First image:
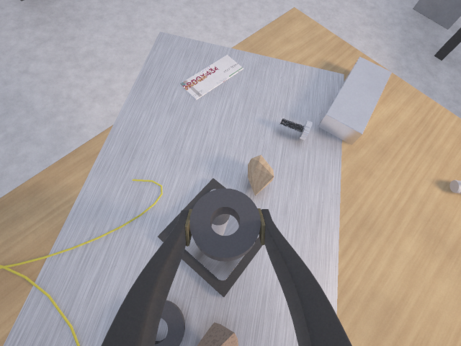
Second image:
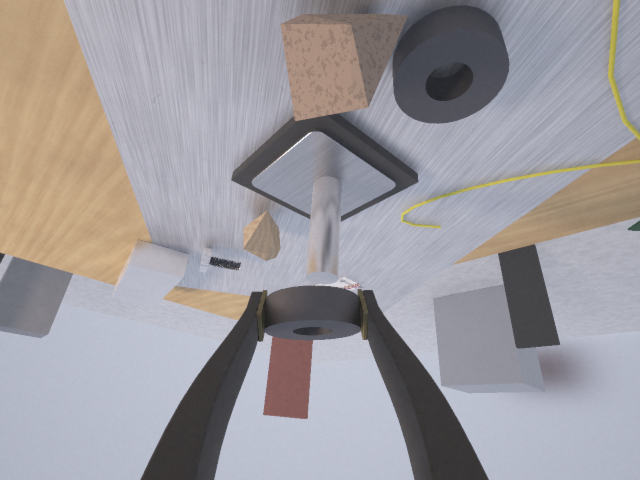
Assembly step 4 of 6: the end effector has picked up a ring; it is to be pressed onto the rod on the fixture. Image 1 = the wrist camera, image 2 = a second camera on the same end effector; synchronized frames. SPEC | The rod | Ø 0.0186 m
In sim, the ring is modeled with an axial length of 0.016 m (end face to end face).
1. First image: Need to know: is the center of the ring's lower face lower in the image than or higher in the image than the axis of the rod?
Lower
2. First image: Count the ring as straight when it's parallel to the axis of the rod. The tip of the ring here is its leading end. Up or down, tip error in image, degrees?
Down 2°
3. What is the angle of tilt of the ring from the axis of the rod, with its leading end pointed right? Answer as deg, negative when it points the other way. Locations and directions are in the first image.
5
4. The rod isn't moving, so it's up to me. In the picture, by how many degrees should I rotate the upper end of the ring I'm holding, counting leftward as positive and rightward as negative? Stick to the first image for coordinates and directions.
-5°
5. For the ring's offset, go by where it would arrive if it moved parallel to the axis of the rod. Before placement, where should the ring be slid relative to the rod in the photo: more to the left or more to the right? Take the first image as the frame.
It should be slid more to the left.
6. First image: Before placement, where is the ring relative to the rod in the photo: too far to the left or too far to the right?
It's too far to the right.
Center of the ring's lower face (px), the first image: (225,227)
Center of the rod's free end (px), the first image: (218,213)
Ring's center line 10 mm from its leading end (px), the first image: (225,223)
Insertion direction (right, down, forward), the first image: [-0.09, 0.42, 0.90]
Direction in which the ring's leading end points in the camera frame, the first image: [-0.01, 0.45, 0.89]
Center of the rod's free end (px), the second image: (322,278)
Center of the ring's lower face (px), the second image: (312,300)
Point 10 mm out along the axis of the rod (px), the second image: (321,295)
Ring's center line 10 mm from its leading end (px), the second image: (312,319)
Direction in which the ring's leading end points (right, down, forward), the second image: [-0.02, -0.90, 0.43]
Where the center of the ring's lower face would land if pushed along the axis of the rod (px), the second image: (314,267)
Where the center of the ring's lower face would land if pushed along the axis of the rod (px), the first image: (223,232)
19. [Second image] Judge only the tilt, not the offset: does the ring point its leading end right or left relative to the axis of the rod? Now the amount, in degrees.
5° left
